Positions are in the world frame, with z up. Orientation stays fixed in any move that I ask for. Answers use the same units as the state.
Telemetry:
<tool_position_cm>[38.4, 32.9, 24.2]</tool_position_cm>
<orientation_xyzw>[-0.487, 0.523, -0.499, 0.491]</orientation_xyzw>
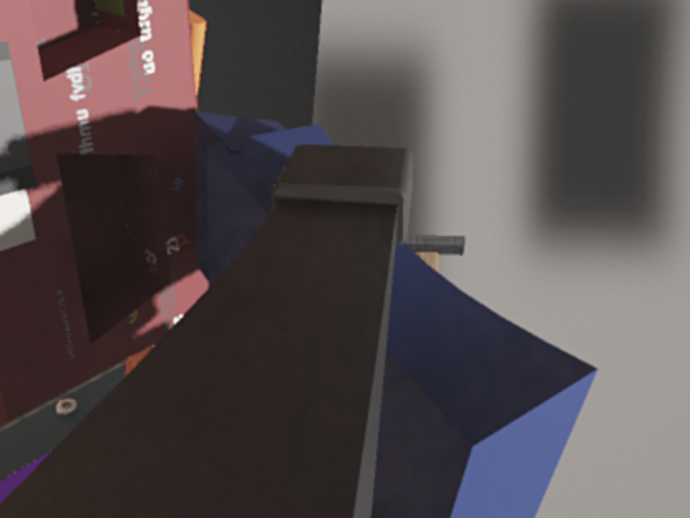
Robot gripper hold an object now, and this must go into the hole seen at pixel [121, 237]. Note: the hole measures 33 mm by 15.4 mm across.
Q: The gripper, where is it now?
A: [38.4, 32.9, 24.2]
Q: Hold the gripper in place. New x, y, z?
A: [38.4, 32.9, 24.2]
